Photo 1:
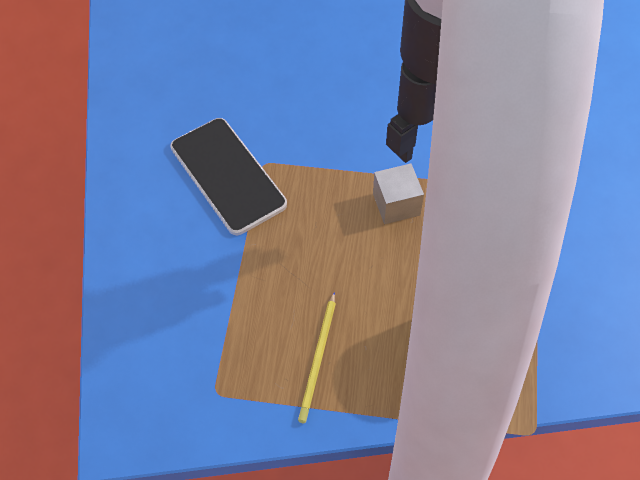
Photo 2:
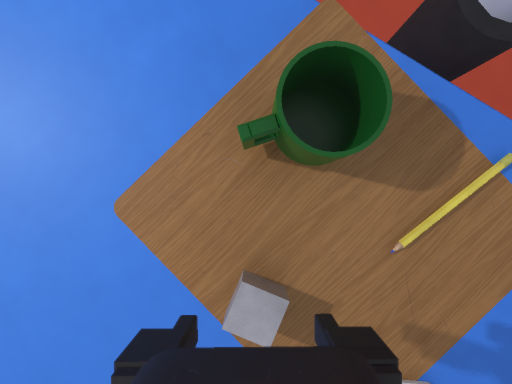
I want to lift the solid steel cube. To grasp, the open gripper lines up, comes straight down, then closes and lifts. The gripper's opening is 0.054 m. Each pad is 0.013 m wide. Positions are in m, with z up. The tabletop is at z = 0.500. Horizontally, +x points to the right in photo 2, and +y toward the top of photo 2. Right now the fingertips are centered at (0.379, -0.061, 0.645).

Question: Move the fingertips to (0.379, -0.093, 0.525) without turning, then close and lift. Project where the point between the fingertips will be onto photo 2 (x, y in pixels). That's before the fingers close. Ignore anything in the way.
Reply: (255, 309)

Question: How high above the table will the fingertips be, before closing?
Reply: 0.025 m

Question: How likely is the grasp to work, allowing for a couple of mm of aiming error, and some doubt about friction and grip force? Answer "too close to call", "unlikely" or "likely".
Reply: likely
